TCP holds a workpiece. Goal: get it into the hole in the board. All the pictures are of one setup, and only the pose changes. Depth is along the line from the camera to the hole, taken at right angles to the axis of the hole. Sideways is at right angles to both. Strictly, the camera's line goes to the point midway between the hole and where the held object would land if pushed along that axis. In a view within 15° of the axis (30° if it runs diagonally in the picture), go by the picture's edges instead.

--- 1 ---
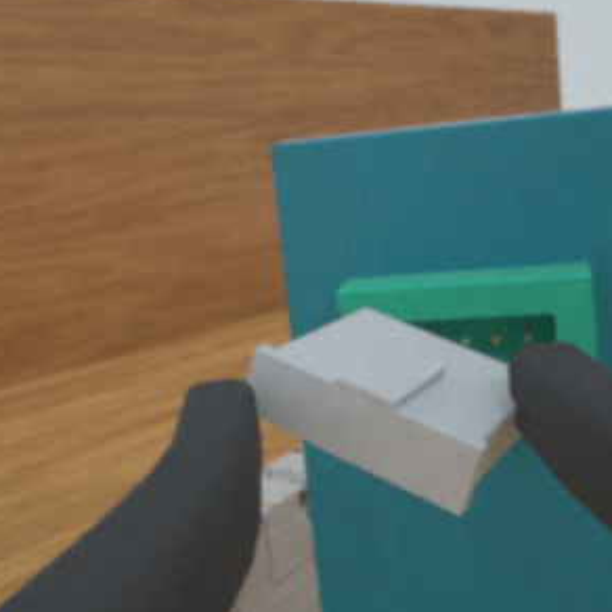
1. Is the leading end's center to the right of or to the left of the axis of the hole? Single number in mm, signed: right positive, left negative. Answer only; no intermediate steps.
-1.7

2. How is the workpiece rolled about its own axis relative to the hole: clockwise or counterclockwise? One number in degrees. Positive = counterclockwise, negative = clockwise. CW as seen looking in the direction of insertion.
-22

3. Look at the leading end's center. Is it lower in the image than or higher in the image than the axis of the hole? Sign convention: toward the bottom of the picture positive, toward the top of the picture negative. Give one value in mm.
-0.7

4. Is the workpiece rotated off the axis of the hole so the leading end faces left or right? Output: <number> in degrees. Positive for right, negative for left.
16

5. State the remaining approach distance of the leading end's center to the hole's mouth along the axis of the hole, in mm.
Can't tell exactly from nearly end-on: about 9 to 24 mm. A side view would settle it.

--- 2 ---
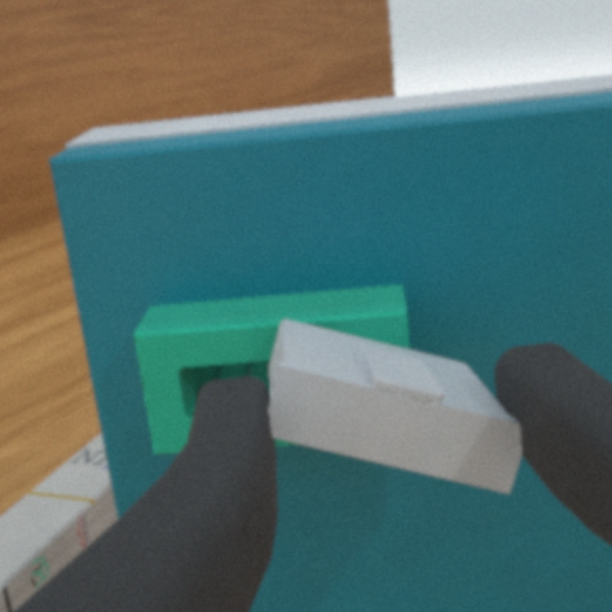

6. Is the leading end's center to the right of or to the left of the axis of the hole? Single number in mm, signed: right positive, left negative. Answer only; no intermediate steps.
11.4

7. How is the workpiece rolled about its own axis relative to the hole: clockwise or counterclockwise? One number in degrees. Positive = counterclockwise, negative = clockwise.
-21

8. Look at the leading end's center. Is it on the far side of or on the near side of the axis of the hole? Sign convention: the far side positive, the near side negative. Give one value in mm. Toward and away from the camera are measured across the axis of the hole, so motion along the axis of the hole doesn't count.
-4.3

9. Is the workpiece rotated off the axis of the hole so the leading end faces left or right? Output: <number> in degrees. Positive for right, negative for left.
-5
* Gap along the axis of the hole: 1.2 mm

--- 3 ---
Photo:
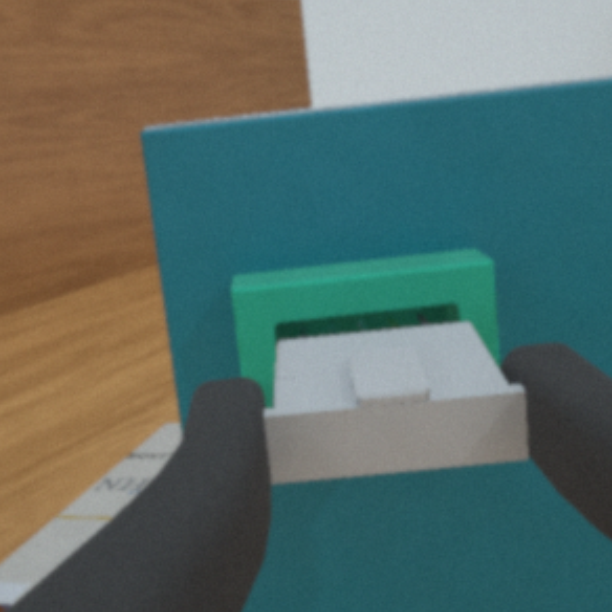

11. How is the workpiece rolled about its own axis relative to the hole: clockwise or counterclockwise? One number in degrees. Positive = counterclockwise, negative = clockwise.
0

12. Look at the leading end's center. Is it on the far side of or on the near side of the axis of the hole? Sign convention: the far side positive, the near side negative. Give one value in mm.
0.2

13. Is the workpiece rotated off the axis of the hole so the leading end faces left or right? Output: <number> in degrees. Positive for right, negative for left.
3
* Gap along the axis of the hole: 7.9 mm

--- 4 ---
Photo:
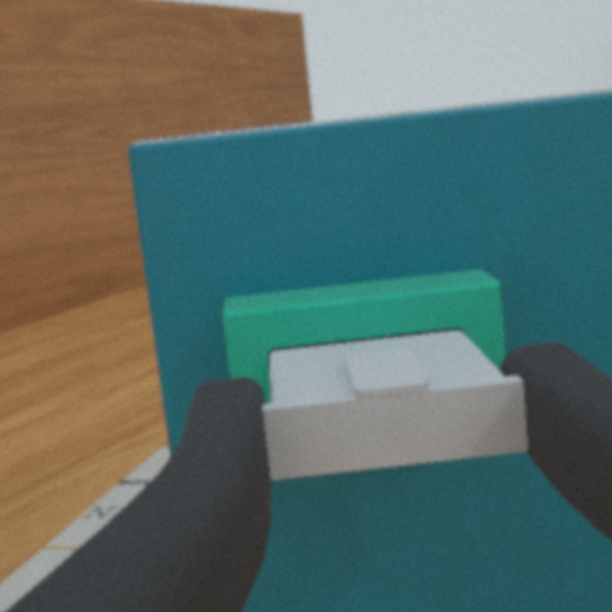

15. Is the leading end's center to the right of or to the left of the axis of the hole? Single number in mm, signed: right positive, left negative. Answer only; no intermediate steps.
0.0

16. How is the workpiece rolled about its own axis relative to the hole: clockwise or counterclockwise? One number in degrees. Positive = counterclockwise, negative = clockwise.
0

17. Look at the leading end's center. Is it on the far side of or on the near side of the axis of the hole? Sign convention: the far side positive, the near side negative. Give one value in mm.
0.0

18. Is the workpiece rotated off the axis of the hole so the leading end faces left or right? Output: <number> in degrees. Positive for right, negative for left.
0
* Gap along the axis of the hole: 0.4 mm

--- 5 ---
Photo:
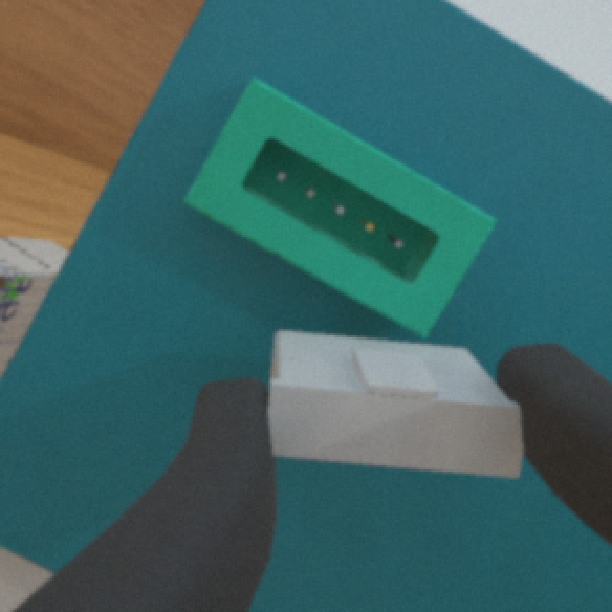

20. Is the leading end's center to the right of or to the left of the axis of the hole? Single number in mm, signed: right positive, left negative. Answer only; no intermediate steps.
3.6

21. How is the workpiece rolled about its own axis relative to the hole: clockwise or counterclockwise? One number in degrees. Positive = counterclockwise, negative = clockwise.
24

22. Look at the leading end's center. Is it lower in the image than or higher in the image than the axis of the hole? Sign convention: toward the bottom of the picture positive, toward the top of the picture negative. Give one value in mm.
19.0

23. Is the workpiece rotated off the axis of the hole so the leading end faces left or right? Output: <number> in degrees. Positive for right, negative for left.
0

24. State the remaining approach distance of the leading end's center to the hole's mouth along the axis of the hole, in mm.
Can't tell exactly from nearly end-on: about 0 to 8 mm. A side view would settle it.
